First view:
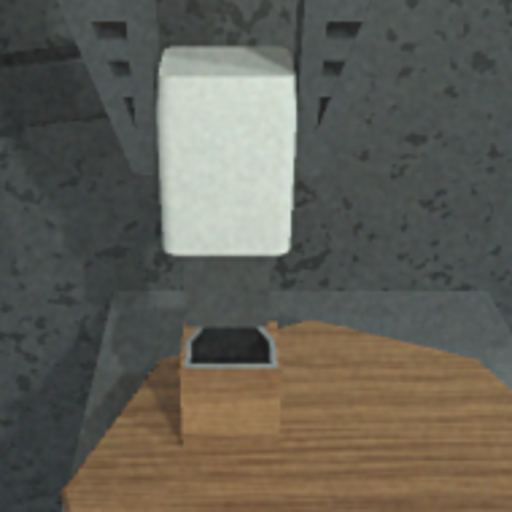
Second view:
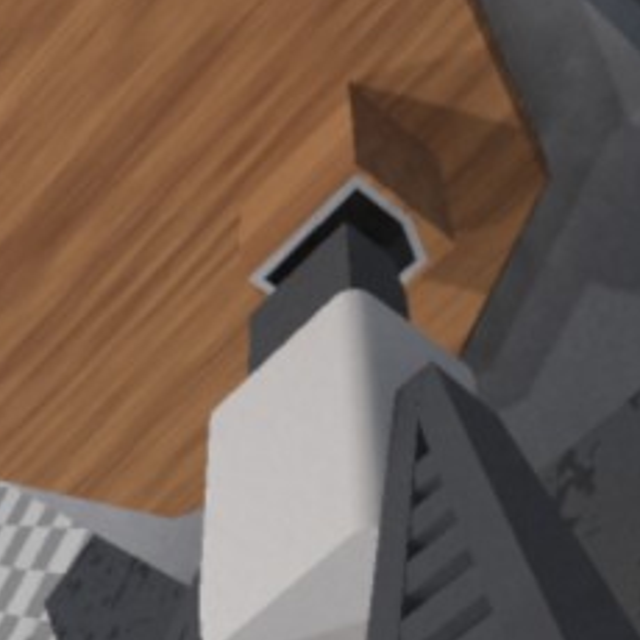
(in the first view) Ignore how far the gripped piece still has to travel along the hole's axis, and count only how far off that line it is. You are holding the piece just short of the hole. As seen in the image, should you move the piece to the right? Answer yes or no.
Yes

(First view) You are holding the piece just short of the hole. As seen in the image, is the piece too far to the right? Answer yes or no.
No

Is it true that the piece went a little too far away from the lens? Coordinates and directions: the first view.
No
